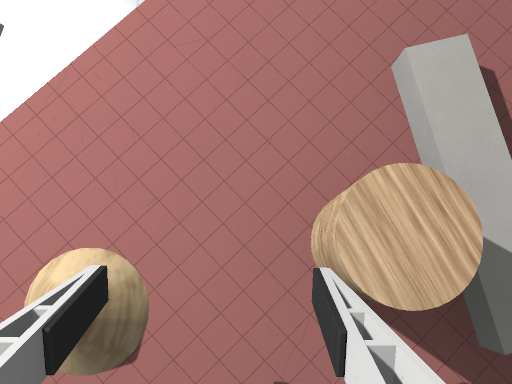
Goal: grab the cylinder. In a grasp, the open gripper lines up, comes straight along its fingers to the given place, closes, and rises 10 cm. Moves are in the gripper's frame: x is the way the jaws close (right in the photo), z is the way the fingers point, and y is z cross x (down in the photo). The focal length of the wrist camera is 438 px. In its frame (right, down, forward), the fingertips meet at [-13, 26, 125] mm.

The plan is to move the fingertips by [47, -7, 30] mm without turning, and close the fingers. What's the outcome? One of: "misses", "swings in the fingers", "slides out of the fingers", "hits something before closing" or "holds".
hits something before closing

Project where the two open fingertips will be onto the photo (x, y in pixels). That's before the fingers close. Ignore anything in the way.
[270, 230] and [434, 232]

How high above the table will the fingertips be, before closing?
32 mm
